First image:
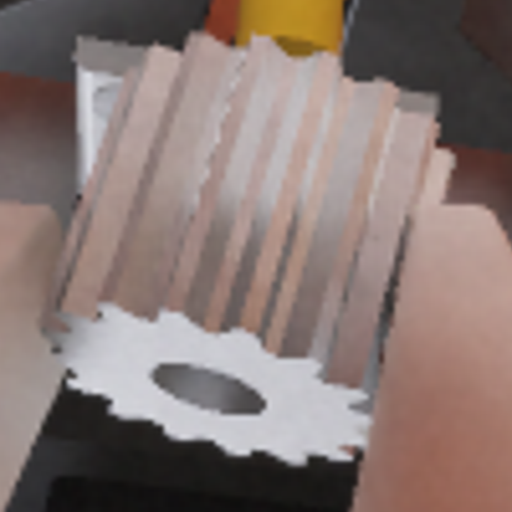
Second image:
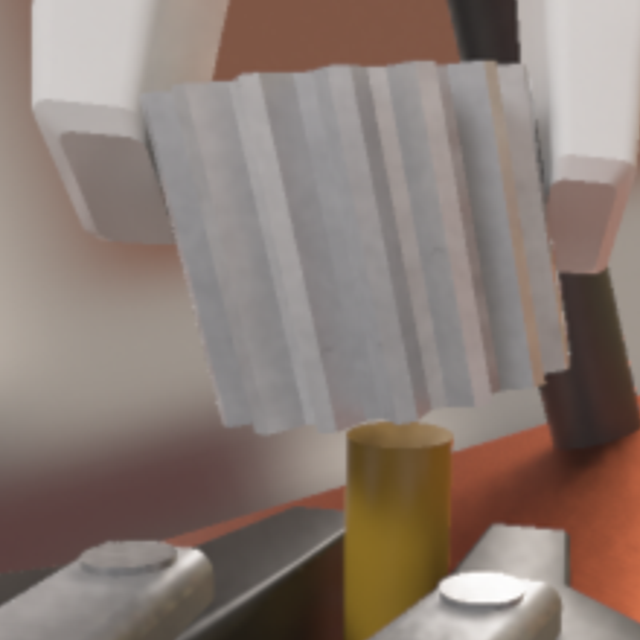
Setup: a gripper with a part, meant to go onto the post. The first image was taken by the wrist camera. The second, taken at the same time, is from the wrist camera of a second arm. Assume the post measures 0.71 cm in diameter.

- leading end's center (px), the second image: (403, 381)
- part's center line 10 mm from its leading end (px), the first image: (246, 264)
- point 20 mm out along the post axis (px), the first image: (267, 343)
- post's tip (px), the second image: (400, 434)
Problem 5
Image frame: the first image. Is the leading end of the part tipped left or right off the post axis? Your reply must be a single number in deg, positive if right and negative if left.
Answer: 11
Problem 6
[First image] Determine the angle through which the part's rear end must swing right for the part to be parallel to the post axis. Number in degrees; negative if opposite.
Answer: 11
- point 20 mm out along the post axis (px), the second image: (407, 134)
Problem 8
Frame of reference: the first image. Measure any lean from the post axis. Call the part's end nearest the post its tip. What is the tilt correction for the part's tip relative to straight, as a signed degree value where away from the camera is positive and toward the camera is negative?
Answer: +2°
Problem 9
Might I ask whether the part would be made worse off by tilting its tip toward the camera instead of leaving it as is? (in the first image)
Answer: Yes
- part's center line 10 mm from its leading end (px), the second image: (373, 230)
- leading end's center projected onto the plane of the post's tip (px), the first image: (290, 78)
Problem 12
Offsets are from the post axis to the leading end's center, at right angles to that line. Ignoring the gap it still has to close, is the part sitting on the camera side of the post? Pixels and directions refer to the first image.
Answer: No
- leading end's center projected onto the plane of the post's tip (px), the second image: (402, 439)
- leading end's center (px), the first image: (286, 130)
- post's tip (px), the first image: (286, 66)
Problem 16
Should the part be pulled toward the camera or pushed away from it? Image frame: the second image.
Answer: pushed
